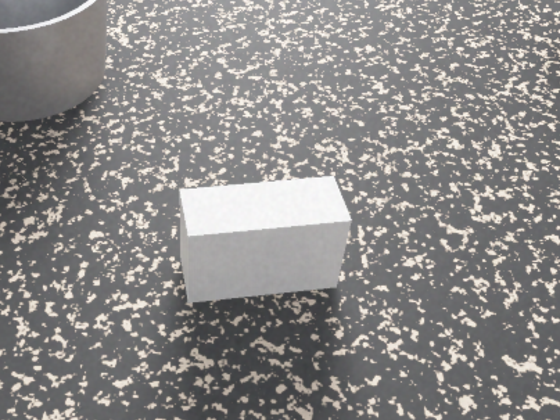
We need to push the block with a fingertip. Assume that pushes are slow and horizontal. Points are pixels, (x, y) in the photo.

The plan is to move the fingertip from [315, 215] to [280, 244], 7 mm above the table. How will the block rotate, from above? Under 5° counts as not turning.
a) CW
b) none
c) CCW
a
